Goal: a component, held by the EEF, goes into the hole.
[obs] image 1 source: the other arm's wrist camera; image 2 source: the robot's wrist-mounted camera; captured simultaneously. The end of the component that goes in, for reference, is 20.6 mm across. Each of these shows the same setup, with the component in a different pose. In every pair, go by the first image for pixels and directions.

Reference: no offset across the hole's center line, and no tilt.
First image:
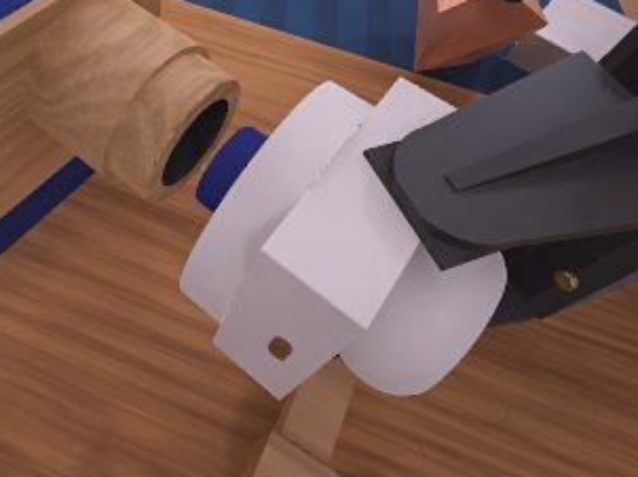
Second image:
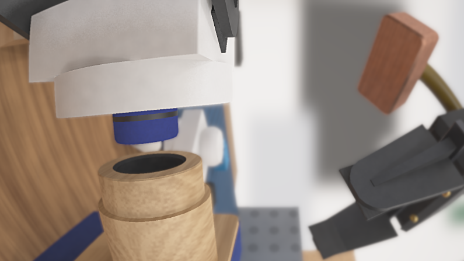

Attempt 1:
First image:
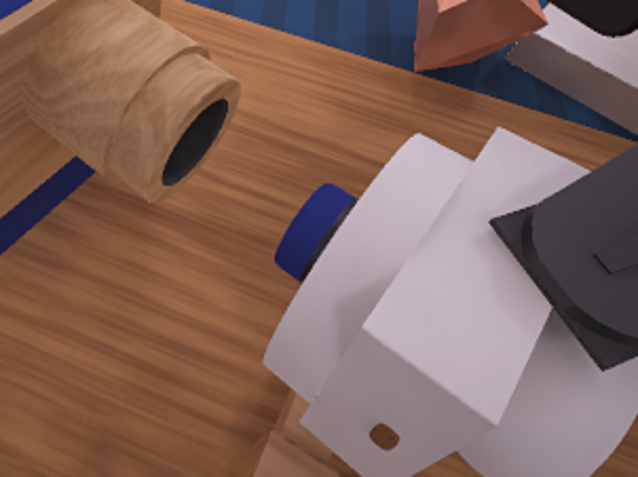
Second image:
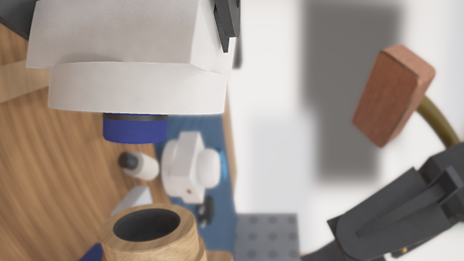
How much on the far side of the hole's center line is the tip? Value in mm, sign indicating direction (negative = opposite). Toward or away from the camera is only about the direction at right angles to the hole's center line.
0
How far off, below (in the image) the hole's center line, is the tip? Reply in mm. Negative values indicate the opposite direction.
1
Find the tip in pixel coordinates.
(302, 222)
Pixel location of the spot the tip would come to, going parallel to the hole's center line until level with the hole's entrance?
(194, 145)
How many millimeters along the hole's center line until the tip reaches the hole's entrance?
29 mm
